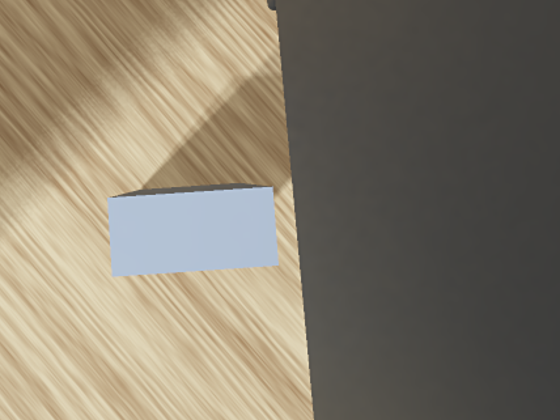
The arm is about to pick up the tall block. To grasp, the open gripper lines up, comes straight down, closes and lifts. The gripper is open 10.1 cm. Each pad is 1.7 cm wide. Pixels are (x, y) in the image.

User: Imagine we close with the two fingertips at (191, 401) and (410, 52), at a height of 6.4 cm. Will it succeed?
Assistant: No
